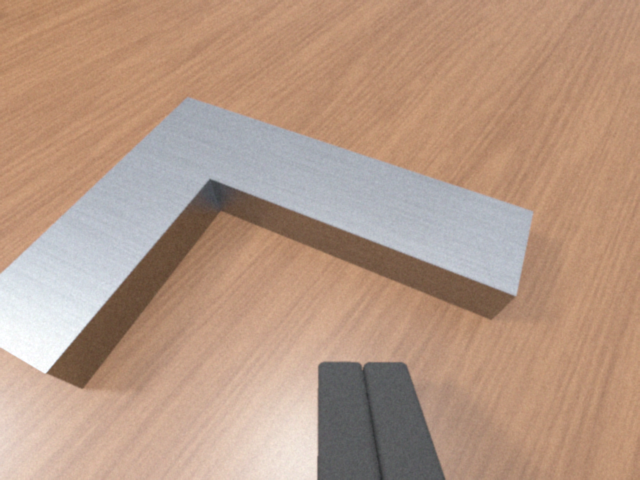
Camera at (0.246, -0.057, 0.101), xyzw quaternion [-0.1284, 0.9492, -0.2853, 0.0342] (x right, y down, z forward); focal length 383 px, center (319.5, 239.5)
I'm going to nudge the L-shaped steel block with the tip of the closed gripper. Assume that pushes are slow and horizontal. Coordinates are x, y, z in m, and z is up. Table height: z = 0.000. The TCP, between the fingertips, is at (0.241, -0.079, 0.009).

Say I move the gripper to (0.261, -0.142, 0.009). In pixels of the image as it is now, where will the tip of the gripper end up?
(342, 174)

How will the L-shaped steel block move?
It slides, and turns counterclockwise by about 25° (seen from above).

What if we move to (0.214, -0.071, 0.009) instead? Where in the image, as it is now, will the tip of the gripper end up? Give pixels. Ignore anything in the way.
(481, 458)

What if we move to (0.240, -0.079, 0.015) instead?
(371, 380)

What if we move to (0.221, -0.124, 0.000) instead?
(455, 261)
